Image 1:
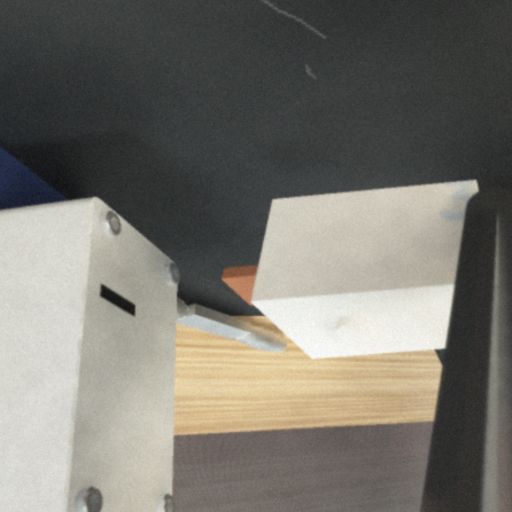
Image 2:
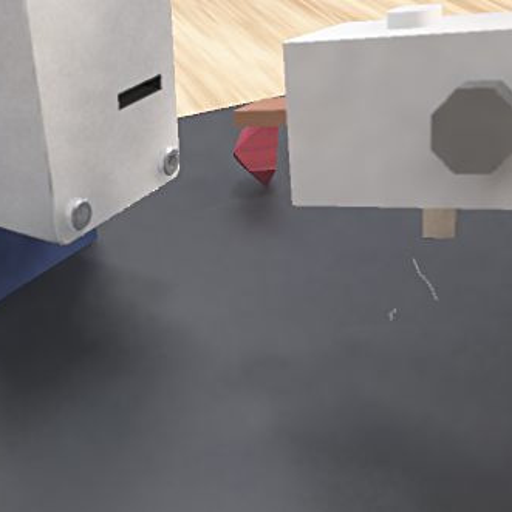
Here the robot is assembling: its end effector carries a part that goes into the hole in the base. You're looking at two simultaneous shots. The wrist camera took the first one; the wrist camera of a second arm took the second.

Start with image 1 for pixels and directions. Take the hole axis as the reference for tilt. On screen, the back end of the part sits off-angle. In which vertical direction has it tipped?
Down
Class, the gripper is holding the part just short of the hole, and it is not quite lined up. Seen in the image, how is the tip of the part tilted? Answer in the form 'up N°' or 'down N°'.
up 4°
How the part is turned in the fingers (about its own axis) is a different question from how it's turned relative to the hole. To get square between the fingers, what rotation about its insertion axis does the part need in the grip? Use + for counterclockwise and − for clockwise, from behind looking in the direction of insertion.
-13°
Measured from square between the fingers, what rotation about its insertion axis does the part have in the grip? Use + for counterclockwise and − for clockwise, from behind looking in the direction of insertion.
13°
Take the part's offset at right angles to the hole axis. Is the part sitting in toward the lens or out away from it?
out
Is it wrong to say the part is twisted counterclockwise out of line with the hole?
Yes
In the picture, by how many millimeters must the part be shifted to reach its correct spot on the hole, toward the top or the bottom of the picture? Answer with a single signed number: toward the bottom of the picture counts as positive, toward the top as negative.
-1 mm
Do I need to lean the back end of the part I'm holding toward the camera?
No.
